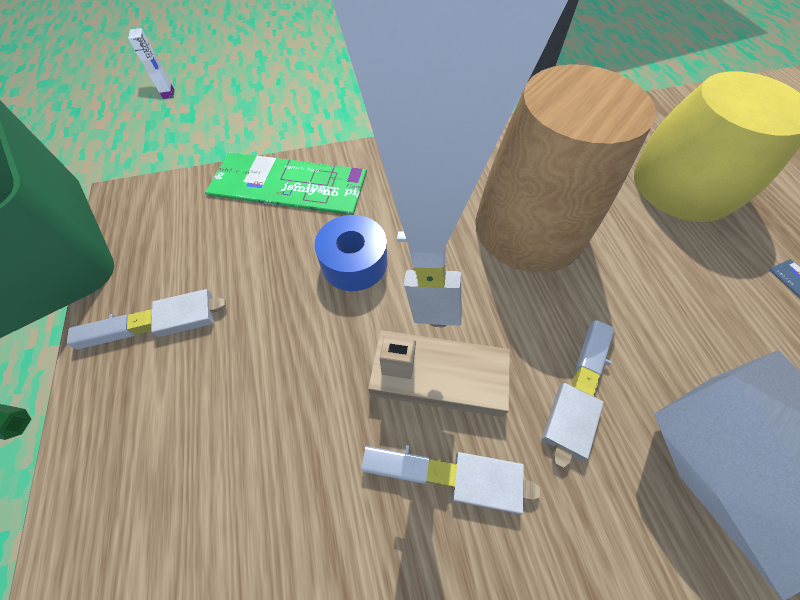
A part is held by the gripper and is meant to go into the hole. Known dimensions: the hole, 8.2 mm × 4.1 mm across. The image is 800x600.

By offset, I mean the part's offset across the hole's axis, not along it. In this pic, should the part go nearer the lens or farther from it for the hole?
Nearer
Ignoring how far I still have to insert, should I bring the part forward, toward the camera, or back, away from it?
I should bring it forward.
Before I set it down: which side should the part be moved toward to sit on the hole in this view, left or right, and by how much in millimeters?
Left, 16.7 millimeters
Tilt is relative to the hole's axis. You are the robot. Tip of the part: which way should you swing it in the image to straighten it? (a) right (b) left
b
